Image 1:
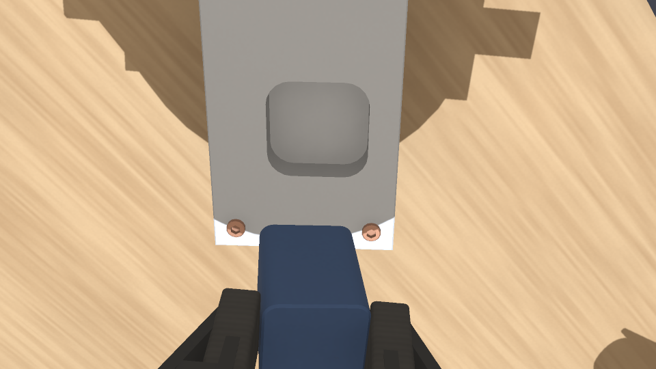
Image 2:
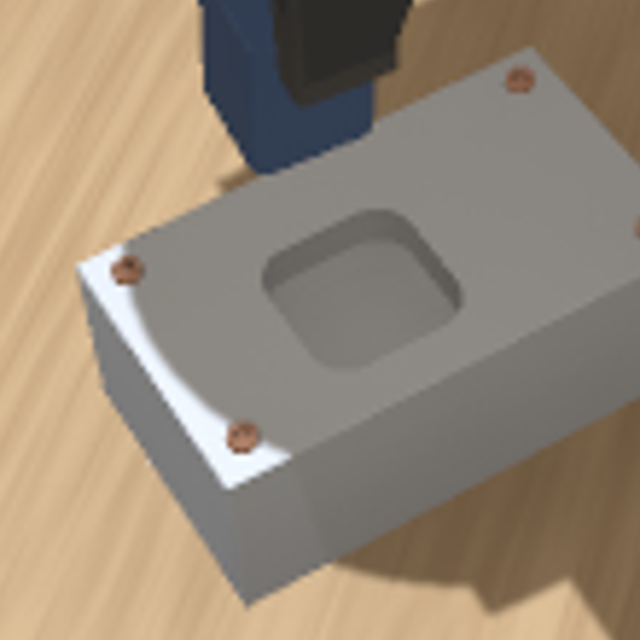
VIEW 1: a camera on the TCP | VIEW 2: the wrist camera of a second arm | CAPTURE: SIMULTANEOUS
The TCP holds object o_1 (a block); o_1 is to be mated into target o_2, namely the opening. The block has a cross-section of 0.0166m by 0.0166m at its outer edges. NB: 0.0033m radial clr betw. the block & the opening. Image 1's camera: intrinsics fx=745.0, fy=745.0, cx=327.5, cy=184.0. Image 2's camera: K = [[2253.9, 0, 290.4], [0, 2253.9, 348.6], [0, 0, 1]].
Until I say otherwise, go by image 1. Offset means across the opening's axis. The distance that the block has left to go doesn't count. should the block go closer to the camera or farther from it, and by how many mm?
closer to the camera, 8.3 mm
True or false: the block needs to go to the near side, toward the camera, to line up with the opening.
True
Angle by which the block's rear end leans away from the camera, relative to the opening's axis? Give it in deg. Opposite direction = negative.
-1
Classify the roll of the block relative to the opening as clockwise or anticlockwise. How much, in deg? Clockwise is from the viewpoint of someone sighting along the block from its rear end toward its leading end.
4° clockwise
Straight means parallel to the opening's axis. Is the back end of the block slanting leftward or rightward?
It slants rightward.
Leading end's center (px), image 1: (303, 263)
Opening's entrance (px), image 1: (317, 130)
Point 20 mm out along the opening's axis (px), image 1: (312, 170)
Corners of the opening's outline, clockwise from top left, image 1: (264, 80), (370, 83), (367, 178), (267, 175)
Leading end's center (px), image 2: (287, 106)
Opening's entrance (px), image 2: (361, 287)
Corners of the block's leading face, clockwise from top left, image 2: (196, 81), (318, 33), (380, 132), (256, 183)
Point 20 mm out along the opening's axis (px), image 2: (355, 193)
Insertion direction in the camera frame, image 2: [0.06, 0.59, 0.81]
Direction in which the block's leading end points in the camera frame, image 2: [0.00, 0.49, 0.87]
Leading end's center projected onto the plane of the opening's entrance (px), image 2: (307, 312)
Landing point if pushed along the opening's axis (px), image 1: (315, 163)
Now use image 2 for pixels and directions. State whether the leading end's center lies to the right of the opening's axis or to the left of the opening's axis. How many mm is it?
7.6 mm left
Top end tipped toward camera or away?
toward
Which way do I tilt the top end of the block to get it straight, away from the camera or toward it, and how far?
Away from the camera, 7 degrees
